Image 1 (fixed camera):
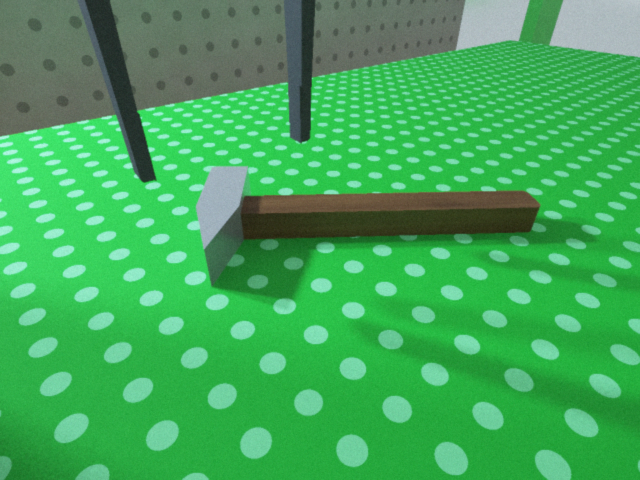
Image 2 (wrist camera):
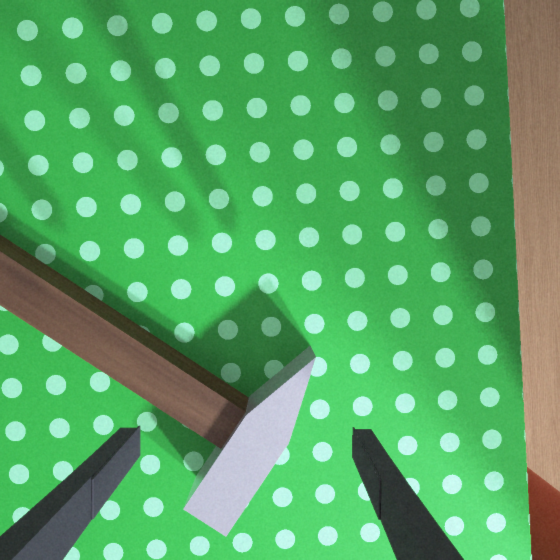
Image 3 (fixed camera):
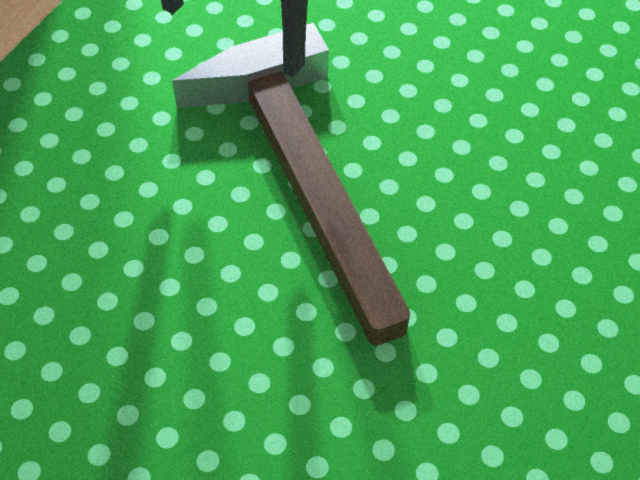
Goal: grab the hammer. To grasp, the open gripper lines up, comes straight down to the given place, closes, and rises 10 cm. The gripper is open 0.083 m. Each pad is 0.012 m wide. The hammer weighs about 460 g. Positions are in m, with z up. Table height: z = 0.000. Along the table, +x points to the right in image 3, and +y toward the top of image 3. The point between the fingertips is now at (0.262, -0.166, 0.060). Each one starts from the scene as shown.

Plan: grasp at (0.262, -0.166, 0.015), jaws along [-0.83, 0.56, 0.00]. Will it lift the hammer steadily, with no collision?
No.

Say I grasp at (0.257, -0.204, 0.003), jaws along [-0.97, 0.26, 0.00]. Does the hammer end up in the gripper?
No.
